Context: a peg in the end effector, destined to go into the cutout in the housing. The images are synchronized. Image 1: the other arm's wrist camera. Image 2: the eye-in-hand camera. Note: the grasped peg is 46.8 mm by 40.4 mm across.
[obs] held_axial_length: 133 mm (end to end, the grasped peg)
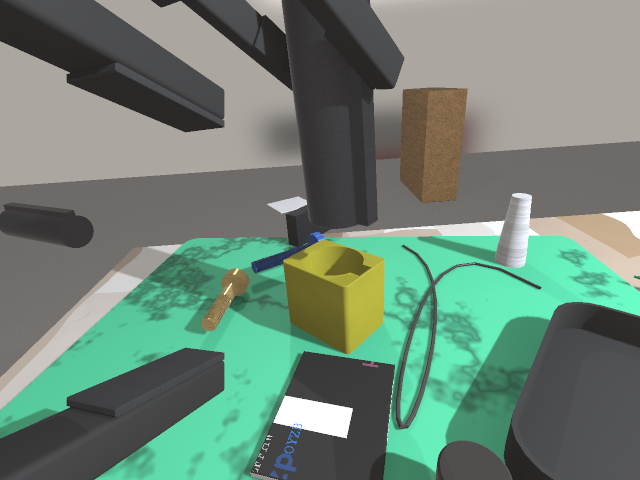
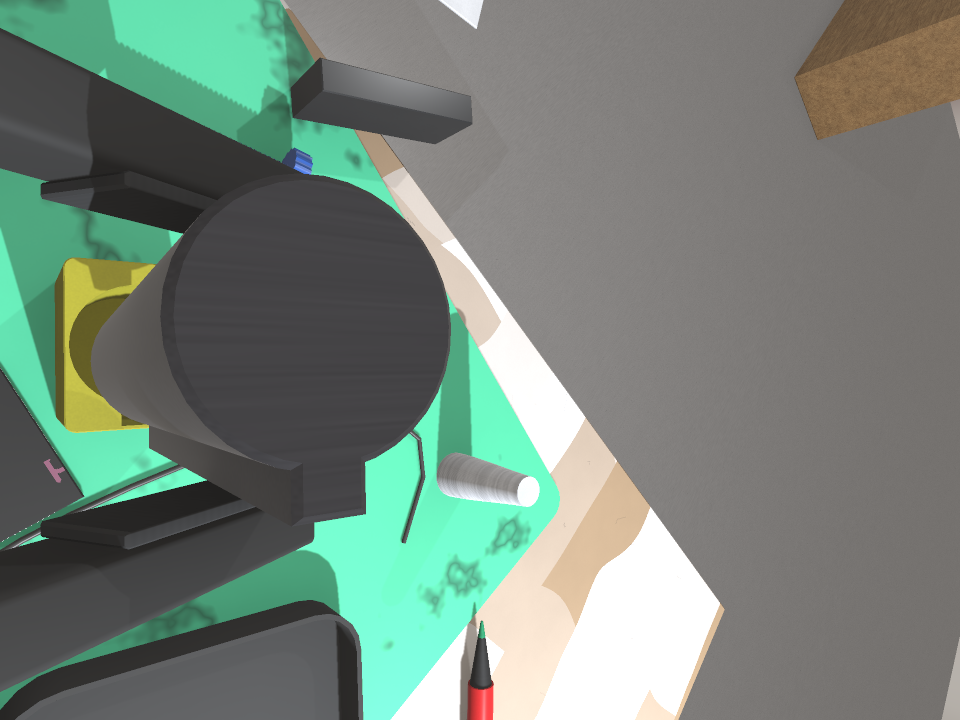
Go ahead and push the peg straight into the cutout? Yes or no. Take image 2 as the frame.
No. Move the peg 1.9 mm to the left and 6.1 mm toward the top of the picture. Then slide it straight in.
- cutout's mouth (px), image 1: (333, 259)
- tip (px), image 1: (339, 217)
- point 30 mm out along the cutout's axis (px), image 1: (330, 220)
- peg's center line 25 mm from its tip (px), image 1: (336, 180)
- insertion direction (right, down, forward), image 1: [0.06, 0.91, 0.42]
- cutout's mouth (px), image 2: (142, 345)
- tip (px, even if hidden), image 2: (167, 361)
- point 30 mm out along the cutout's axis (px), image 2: (158, 342)
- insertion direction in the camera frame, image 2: [-0.61, 0.02, 0.79]
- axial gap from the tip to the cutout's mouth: 33.1 mm
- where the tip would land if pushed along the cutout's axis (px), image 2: (148, 362)
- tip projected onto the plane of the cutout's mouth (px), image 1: (341, 261)
